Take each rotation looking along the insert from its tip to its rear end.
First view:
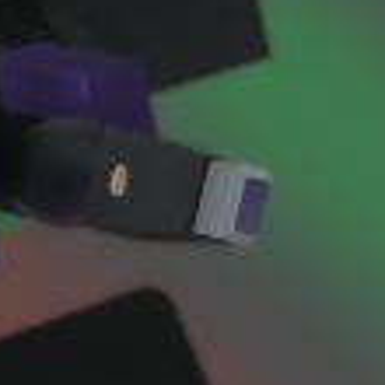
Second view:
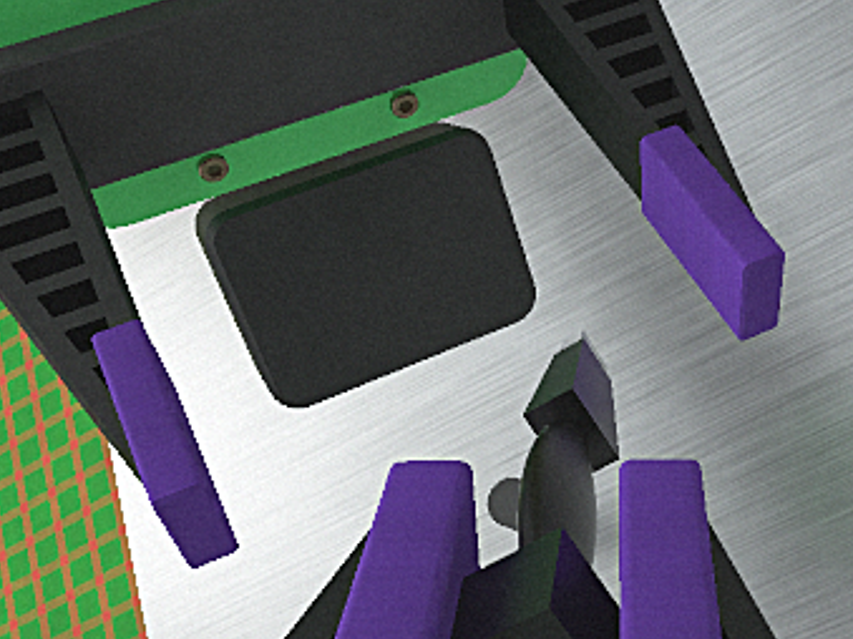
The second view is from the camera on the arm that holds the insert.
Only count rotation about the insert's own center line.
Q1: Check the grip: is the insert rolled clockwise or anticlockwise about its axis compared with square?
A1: clockwise
